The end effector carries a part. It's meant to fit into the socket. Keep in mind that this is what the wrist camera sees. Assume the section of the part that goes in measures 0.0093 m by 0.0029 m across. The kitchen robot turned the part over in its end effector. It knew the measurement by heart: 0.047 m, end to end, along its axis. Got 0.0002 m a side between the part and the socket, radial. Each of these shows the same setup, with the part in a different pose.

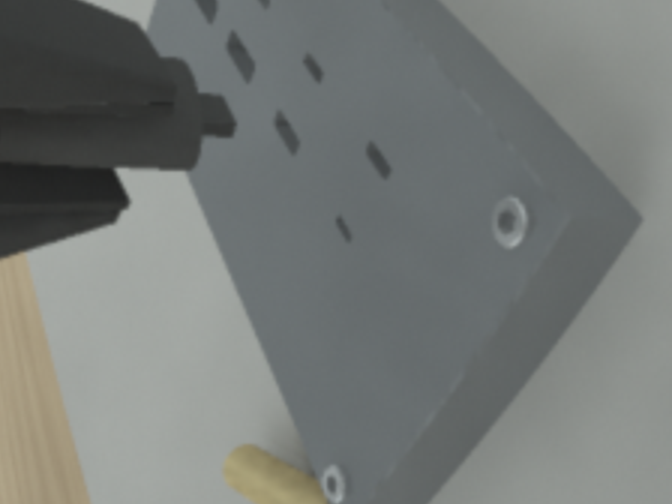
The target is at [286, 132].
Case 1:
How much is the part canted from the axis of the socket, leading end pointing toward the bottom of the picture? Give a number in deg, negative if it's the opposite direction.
-1
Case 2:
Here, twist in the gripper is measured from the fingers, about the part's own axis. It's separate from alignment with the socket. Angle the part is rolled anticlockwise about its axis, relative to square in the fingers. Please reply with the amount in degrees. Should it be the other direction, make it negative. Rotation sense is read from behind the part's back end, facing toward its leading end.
10
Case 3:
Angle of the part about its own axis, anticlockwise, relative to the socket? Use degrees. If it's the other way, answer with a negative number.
6
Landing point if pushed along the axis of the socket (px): [306, 123]
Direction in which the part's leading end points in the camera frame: [0.97, 0.05, 0.25]
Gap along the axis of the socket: 13.4 mm

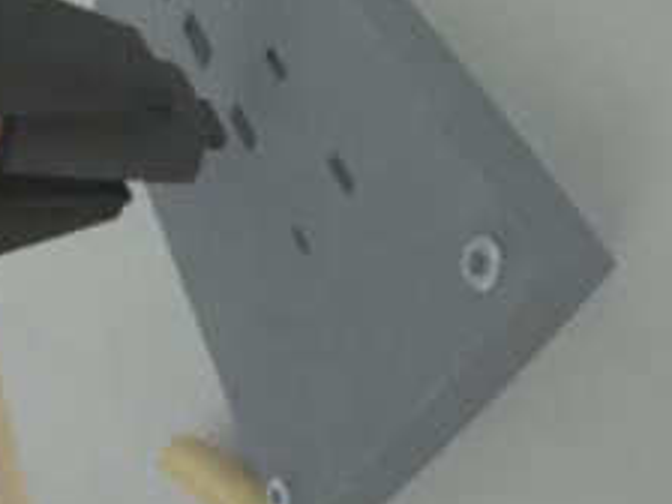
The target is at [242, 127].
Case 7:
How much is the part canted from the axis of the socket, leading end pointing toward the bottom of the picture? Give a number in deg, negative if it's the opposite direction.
0
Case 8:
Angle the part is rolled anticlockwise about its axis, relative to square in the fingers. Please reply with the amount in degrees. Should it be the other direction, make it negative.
0
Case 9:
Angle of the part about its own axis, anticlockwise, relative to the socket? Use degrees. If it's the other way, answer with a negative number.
0
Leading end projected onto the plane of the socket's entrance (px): [242, 127]
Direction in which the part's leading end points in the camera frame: [0.89, 0.08, 0.44]
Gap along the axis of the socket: 4.9 mm

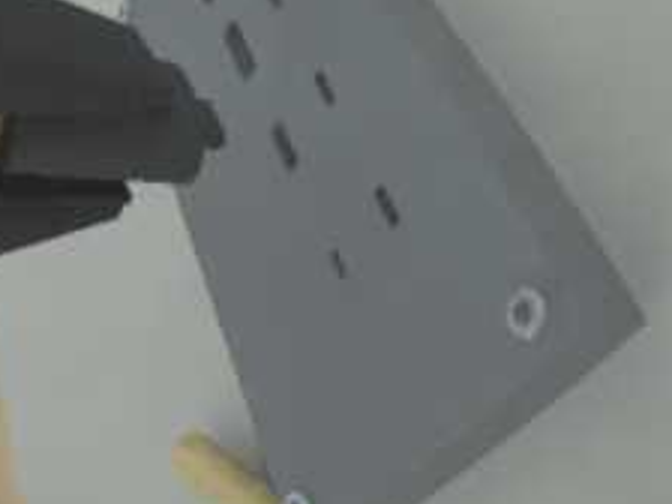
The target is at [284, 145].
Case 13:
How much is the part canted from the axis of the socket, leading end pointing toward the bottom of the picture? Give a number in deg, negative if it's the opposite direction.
-3
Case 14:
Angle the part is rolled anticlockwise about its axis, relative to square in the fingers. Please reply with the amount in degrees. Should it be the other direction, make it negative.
0
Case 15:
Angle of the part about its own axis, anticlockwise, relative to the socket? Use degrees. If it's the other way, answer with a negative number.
4
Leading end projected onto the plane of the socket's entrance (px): [279, 135]
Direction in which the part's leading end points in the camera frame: [0.89, 0.08, 0.44]
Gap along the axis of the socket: 11.9 mm

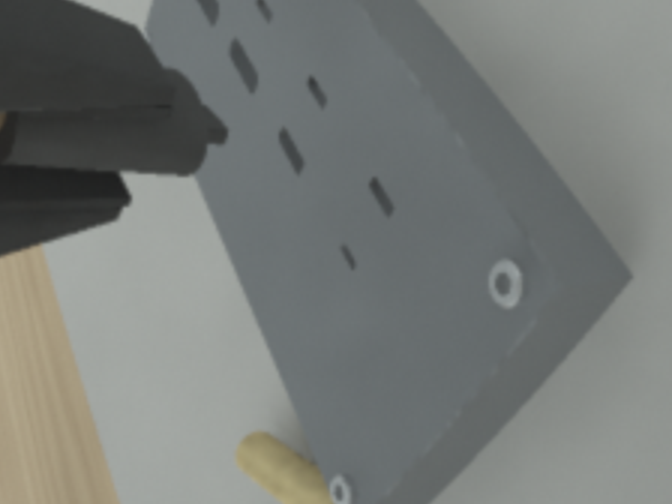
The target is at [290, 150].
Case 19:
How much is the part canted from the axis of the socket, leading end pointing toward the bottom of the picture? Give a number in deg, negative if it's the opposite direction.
4
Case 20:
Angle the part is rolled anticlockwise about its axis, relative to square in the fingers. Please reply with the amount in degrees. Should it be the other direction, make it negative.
14
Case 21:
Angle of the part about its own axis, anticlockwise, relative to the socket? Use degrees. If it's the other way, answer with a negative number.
14
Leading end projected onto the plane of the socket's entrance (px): [307, 126]
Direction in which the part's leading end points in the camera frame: [0.89, 0.08, 0.44]
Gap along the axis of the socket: 16.1 mm

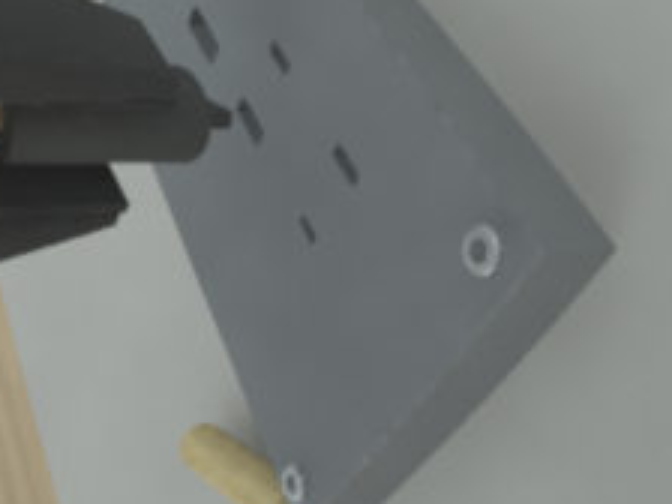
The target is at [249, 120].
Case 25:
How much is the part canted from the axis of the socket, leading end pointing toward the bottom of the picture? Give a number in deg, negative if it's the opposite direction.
-3
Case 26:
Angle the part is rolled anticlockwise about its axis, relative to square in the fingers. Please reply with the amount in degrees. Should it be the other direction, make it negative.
27
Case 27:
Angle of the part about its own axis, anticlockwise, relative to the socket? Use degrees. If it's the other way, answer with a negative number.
27
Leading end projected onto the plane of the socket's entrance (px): [258, 116]
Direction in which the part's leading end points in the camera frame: [0.92, 0.00, 0.40]
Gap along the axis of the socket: 6.8 mm

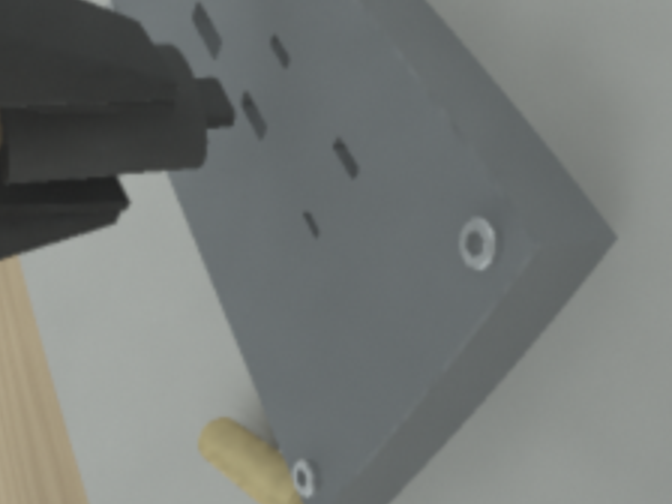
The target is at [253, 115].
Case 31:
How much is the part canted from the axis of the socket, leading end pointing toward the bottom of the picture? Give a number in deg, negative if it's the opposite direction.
-5
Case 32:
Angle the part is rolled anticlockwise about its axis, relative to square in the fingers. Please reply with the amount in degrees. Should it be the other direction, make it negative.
0
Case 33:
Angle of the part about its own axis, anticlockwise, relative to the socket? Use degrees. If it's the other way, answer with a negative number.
0
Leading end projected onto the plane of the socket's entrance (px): [265, 103]
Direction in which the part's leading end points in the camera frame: [0.94, -0.07, 0.33]
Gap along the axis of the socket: 6.9 mm

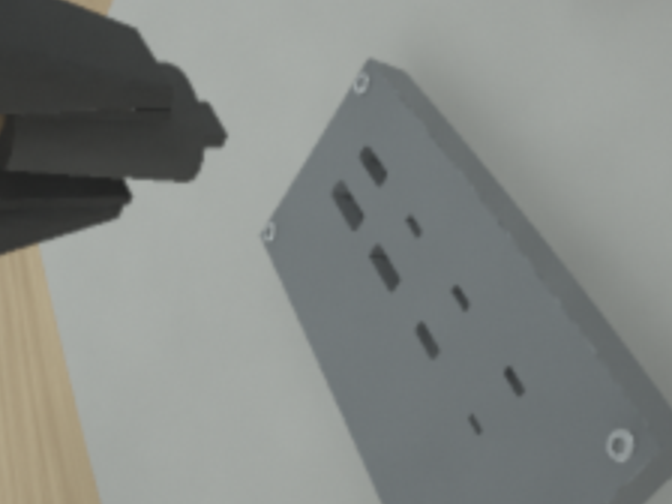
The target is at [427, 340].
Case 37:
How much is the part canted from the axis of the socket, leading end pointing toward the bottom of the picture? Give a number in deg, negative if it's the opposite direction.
-10
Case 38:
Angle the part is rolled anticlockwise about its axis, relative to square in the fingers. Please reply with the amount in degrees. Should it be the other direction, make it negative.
4
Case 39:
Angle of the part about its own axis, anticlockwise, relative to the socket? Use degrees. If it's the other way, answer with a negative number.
-3
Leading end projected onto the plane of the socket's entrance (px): [518, 217]
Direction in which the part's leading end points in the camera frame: [0.89, 0.08, 0.44]
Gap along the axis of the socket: 68.5 mm

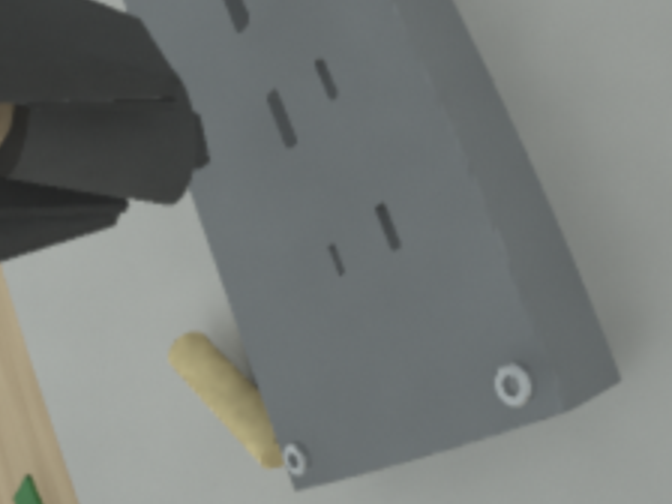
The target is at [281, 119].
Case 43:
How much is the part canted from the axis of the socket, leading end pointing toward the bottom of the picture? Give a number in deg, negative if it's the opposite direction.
15
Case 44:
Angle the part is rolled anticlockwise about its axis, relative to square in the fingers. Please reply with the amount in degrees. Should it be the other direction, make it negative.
-19
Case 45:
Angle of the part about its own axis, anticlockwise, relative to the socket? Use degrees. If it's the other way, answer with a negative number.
2
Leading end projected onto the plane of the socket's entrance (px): [252, 135]
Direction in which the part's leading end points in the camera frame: [0.79, 0.17, 0.59]
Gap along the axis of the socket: 10.1 mm
